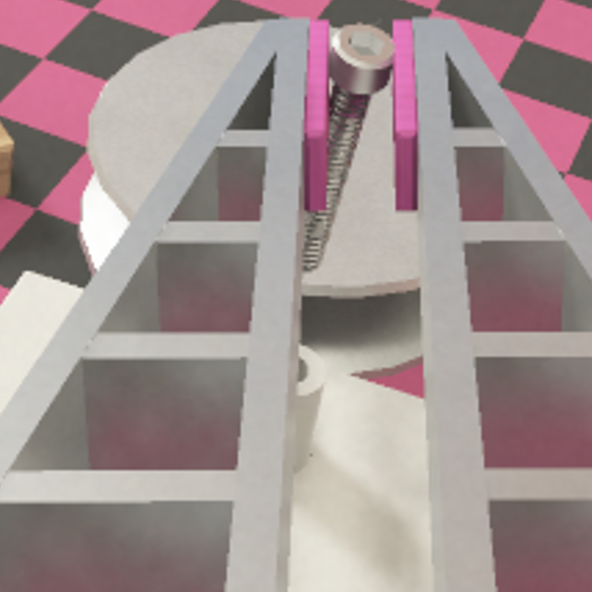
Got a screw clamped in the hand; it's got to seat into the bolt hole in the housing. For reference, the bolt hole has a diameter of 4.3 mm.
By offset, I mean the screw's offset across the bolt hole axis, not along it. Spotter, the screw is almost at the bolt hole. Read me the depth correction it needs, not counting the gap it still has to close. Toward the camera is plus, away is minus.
+5.4 mm

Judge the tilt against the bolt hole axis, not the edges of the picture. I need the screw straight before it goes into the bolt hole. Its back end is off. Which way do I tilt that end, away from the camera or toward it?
Away from the camera.

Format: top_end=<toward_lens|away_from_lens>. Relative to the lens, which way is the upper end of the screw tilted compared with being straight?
top_end=toward_lens

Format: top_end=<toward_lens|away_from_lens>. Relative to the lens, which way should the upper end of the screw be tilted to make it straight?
top_end=away_from_lens

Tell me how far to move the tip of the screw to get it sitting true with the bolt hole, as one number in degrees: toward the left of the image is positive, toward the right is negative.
-4°

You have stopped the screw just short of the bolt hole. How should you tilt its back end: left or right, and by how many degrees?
Left, 4°

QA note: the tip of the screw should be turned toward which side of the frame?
Right
